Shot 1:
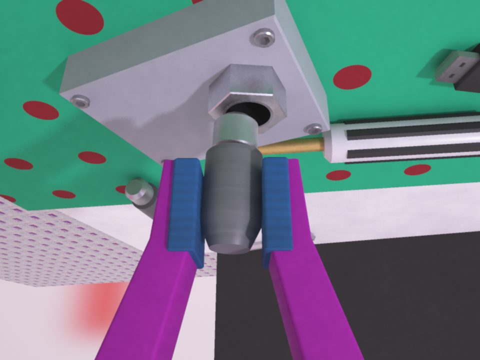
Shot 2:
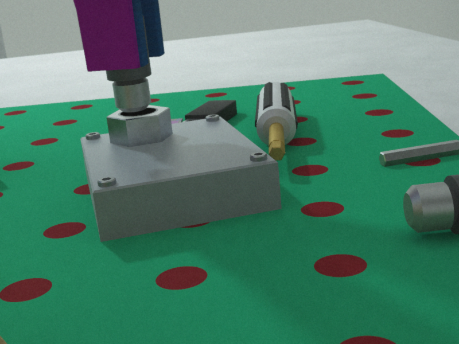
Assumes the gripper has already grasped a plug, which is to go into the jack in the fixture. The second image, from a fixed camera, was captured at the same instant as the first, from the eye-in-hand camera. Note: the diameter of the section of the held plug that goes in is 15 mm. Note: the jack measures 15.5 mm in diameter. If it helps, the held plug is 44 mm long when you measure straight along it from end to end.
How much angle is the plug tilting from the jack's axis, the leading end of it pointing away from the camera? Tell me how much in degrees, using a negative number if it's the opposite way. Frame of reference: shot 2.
2

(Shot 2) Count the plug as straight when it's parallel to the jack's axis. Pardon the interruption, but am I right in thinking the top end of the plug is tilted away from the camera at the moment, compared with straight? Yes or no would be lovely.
No

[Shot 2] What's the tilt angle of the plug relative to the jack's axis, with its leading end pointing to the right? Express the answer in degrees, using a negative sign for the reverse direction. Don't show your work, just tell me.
0

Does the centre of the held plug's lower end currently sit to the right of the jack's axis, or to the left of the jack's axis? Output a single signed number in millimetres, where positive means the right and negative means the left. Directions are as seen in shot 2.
-1.5

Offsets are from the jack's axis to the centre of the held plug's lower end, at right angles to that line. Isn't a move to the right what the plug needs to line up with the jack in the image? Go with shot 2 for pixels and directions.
Yes

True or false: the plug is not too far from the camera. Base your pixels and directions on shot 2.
True

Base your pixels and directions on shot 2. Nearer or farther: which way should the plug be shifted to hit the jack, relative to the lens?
Farther
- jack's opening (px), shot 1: [247, 115]
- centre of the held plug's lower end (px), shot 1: [236, 120]
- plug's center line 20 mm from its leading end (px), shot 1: [233, 173]
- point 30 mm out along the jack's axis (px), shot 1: [248, 196]
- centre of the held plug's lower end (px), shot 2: [134, 109]
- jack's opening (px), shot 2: [138, 111]
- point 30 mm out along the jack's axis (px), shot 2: [128, 41]
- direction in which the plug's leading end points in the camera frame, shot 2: [0.10, 0.94, 0.33]
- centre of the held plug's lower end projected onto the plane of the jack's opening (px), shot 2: [134, 114]
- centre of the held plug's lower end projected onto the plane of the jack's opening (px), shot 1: [236, 115]
